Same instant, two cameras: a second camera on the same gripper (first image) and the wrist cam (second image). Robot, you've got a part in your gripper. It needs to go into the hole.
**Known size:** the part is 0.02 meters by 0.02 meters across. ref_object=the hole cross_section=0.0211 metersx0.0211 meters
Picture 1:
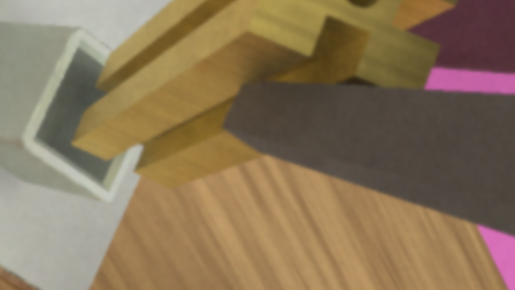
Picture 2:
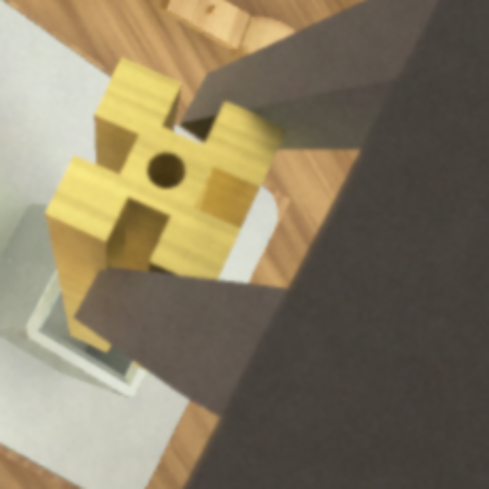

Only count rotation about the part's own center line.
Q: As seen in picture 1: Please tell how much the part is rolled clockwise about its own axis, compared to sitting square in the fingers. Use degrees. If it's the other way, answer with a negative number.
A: -3
